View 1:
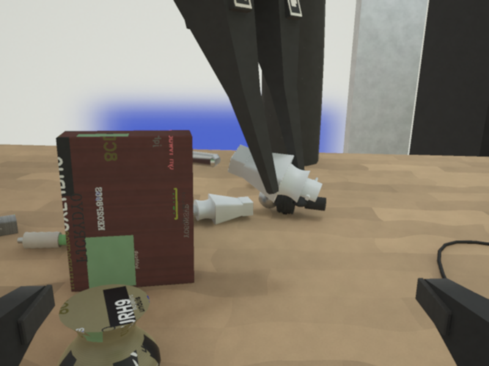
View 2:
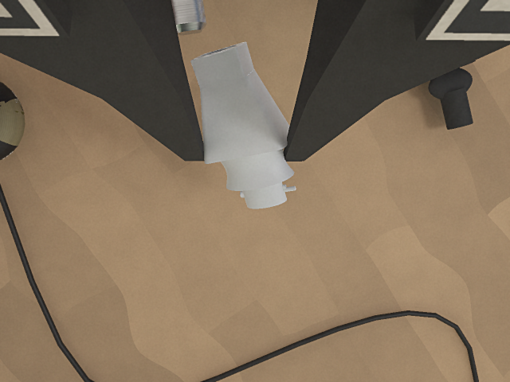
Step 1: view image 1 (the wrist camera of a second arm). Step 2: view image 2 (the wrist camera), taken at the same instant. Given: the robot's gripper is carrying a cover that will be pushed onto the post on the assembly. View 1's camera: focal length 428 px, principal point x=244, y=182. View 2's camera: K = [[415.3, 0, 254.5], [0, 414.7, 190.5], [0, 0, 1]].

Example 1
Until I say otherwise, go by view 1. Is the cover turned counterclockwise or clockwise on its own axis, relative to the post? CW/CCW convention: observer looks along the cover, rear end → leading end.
Counterclockwise
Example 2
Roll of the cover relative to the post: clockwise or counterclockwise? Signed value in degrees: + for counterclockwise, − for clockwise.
22
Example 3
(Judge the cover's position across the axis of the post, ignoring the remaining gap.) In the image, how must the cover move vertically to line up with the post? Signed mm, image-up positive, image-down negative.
-3.0 mm
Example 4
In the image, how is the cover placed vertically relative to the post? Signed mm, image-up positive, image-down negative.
+3.0 mm
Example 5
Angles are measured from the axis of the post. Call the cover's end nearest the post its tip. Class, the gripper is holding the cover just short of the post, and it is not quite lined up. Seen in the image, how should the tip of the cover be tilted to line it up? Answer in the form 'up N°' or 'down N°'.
down 15°
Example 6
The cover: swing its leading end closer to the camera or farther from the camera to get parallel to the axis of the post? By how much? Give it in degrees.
Farther, 14°
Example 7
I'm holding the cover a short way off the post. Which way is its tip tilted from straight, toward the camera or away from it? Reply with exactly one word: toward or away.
toward
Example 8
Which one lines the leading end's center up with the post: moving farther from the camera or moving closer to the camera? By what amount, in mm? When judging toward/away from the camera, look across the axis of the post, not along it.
Closer, 7.7 mm
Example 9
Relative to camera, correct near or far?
Near
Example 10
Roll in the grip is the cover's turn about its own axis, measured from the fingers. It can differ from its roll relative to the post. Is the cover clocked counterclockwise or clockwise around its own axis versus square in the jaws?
Counterclockwise
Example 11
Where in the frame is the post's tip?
x=217, y=161
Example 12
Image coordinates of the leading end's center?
x=233, y=158
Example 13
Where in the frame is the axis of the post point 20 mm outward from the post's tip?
x=247, y=164
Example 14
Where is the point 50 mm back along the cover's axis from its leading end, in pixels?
x=309, y=188
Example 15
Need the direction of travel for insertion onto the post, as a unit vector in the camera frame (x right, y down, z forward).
[-0.91, -0.13, 0.39]
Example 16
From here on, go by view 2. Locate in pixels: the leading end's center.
x=218, y=50
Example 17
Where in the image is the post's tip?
x=189, y=32
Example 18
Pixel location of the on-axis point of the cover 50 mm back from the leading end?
x=262, y=188
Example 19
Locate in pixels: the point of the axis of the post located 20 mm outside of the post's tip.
x=199, y=95
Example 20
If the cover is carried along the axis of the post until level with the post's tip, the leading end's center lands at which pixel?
x=215, y=27
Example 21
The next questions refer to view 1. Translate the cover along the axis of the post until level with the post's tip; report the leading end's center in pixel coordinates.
x=223, y=156
